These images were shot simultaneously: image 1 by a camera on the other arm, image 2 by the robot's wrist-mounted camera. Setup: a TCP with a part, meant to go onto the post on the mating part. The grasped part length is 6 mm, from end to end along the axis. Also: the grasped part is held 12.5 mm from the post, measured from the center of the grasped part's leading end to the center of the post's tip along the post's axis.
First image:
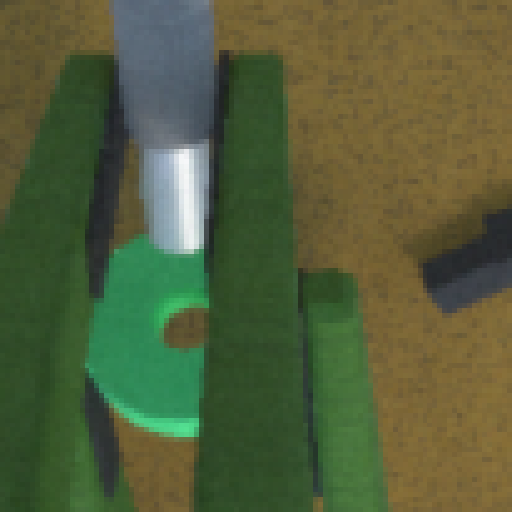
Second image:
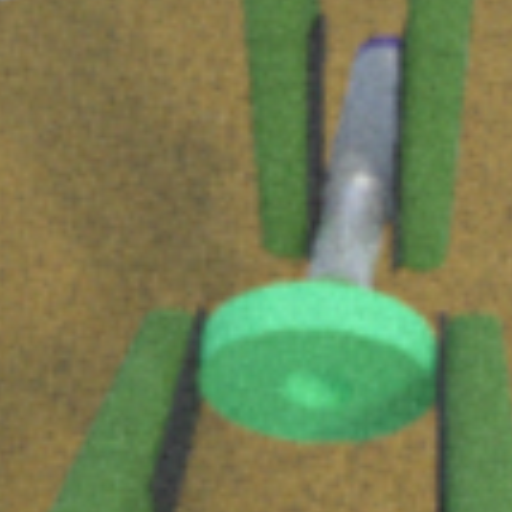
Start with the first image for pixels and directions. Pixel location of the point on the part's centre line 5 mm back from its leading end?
(192, 333)

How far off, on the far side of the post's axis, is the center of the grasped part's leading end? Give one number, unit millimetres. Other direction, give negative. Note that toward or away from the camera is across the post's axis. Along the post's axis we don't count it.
-4.0

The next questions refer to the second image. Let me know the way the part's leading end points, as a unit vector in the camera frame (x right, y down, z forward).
[0.01, -0.80, 0.60]

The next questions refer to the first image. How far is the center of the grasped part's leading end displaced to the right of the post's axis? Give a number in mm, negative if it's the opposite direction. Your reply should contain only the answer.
-0.3

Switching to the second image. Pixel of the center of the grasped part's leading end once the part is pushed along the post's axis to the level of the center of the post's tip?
(336, 273)

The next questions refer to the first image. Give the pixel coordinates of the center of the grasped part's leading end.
(185, 317)

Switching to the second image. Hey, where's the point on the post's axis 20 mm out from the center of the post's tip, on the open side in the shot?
(309, 415)

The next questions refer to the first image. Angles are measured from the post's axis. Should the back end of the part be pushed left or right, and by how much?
Left, 7°

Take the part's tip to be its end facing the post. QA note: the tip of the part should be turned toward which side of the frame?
Right

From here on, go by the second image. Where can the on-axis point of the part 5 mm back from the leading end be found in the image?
(317, 383)

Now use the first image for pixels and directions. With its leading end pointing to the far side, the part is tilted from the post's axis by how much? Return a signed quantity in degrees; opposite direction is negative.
-13

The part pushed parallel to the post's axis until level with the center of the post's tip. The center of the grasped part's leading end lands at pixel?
(179, 252)

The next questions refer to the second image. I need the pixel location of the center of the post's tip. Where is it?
(335, 296)

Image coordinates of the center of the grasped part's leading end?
(320, 345)

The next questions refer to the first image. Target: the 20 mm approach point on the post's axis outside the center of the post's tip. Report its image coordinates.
(189, 328)

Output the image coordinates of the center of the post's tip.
(180, 226)
